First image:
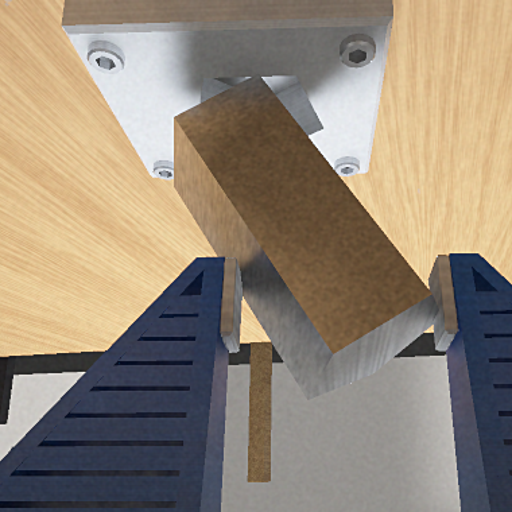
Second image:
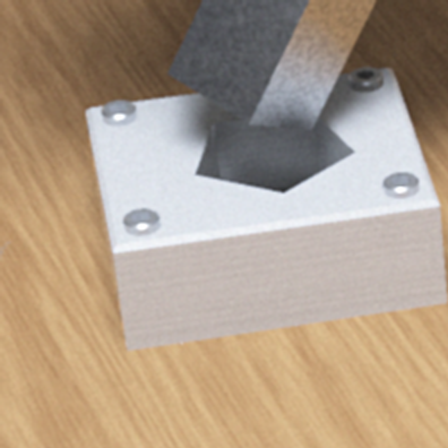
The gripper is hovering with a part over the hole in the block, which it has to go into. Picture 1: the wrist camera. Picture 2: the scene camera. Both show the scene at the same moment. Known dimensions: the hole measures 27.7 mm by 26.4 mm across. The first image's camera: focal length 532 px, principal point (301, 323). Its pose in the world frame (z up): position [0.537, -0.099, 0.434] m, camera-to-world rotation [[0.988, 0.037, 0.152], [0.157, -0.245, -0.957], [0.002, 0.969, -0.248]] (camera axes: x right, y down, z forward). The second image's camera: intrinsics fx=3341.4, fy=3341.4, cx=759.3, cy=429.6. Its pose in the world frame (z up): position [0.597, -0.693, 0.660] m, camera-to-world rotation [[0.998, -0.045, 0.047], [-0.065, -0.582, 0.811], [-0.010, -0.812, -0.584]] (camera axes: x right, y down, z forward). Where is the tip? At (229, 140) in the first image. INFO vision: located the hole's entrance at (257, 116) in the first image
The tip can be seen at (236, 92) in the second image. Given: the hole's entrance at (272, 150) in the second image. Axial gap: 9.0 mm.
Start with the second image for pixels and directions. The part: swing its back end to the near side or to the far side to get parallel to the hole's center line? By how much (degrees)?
Near side, 11°

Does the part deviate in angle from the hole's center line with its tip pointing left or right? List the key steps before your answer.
Tip at (236, 92)
10 mm back along its center line: (261, 42)
If it were straight, that would be at (230, 41)
The difference has a component of 30.4 px right
At about 5.95 px/mm, that's 30.4 / 5.95 = 5.1 mm
Its back end leans asin(5.1 / 10) = 31° that way, so its tip points left
=> Left

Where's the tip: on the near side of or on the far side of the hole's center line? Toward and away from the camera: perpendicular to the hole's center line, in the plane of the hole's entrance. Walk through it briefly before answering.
The second image: tip at (236, 92), hole at (272, 150)
The first image: tip at (229, 140), hole at (257, 116)
Let g be the gap along the axis, d the offset away from the second image's camera, and s the offset to the right in the second image
s ≈ -4.9 mm
In the second image it looks 10.4 mm out along the axis: 0.86 g + 0.51 d = 10.4
In the first image it looks 4.5 mm out along the axis: 0.81 g - 0.58 d - 0.03 s = 4.5
Solving: g = 9.0 mm, d = 5.1 mm
=> Far side
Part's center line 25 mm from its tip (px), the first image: (296, 234)
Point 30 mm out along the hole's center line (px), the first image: (254, 253)
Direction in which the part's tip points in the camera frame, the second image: [-0.47, 0.83, 0.29]
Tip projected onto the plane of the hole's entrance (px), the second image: (241, 138)
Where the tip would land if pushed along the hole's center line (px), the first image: (231, 99)

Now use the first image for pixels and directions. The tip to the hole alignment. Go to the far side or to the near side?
Far side
